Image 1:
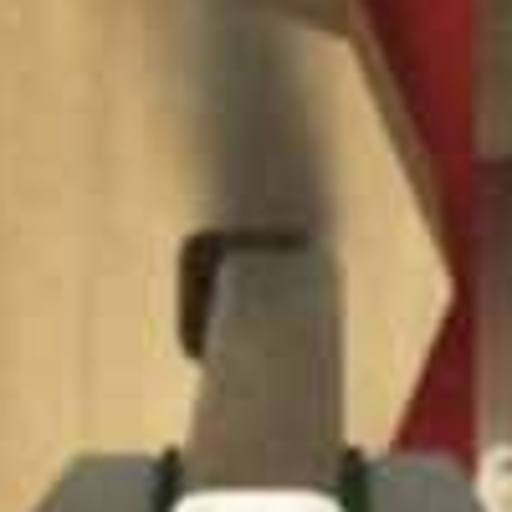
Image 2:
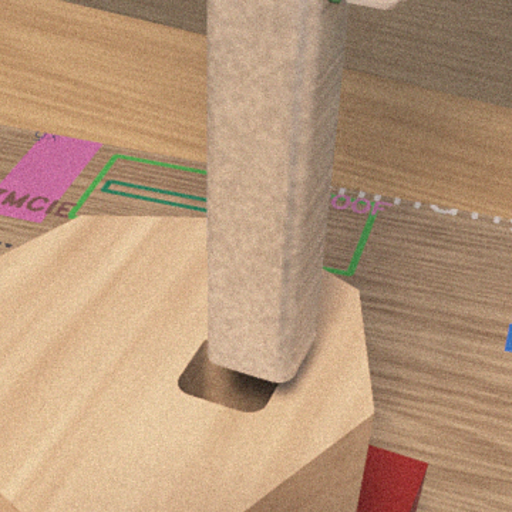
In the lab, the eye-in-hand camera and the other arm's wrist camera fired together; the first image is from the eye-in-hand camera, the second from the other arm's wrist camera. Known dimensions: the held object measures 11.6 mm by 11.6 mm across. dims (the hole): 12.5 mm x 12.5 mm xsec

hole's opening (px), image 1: [244, 297]
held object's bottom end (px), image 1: [282, 314]
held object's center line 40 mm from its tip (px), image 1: [267, 480]
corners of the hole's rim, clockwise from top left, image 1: [177, 230], [311, 230], [312, 364], [177, 365]
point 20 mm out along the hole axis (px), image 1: [236, 368]
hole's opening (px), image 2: [233, 372]
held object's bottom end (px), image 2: [261, 344]
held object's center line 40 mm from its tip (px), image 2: [277, 38]
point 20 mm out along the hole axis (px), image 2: [237, 249]
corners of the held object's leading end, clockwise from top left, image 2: [238, 306], [320, 330], [288, 386], [202, 360]
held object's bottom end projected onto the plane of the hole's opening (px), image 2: [259, 379]
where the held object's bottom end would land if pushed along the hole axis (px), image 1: [284, 294]
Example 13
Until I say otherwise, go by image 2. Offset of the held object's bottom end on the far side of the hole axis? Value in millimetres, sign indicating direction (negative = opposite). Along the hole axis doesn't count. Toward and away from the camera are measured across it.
-1
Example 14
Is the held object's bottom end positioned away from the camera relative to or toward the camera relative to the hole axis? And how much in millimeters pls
toward, 1 mm
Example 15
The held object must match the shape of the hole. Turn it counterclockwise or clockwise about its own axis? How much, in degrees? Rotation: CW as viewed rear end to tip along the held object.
counterclockwise, 0.2°
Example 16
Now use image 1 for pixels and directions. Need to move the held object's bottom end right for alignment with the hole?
no
